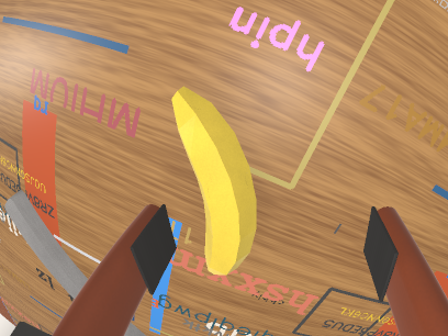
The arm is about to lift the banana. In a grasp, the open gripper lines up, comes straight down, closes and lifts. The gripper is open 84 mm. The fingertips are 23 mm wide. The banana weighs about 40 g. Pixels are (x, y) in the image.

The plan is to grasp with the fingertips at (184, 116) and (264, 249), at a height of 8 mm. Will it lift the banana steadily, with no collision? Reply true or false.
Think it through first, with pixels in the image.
Way in: a finger hits the banana at (192, 110).
Answer: false
